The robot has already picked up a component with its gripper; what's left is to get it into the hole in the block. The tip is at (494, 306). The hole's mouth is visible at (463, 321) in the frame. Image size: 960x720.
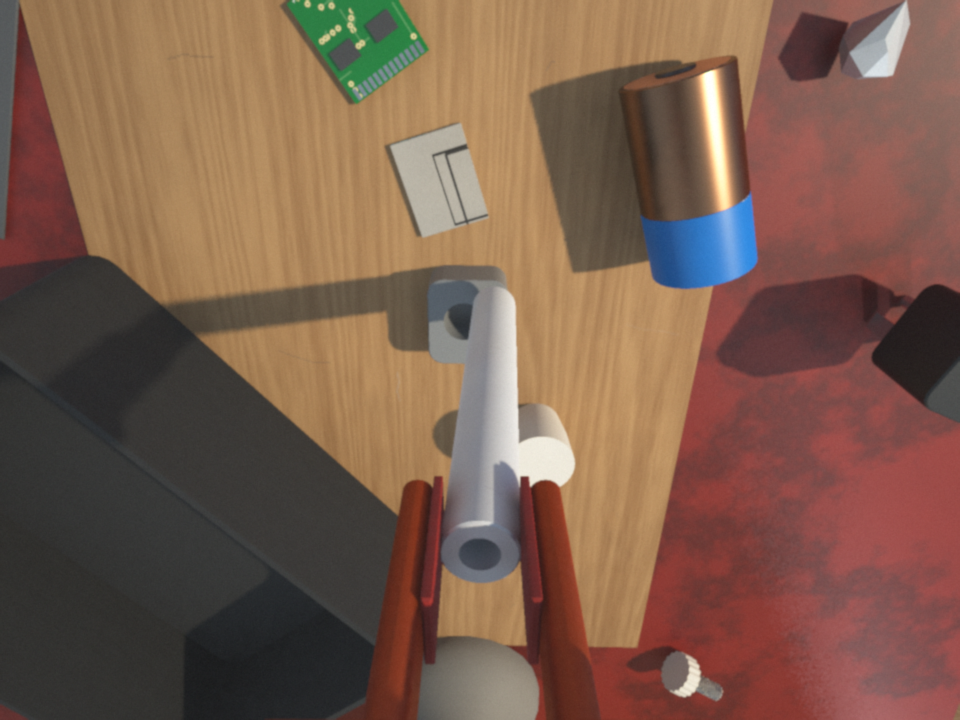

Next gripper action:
Swing the component's rear end 2.3° to the right, pivoting on its tip. Move the component 10.2 mm to the left and 10.1 mm away from the viewer. Then push it straight in.

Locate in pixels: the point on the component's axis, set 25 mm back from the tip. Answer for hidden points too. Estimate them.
(492, 338)

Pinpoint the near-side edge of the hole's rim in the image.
(463, 303)

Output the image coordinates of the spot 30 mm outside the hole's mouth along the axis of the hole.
(461, 362)

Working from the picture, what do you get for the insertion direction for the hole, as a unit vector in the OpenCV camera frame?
[0.00, -0.46, 0.89]

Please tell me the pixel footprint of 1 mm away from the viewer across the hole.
2.6

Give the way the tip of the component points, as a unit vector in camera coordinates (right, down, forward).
[0.04, -0.44, 0.89]

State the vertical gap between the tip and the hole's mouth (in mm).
10.1 mm

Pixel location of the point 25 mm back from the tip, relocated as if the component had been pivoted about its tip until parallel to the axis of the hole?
(495, 339)

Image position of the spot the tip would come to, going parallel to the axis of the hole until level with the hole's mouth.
(493, 294)
